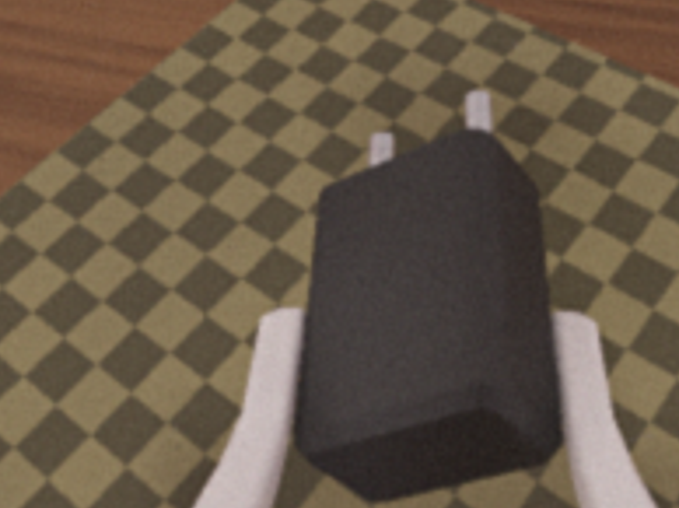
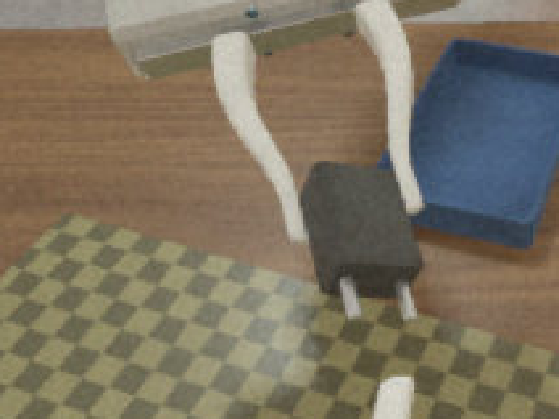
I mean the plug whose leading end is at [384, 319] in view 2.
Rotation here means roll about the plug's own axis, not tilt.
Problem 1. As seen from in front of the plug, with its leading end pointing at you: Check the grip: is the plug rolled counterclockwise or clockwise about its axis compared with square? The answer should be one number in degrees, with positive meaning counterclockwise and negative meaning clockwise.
-32
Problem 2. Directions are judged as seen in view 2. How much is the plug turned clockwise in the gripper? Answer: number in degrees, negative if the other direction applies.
32
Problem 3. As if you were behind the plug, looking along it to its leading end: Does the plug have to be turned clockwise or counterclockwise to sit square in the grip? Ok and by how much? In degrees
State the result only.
clockwise, 32°
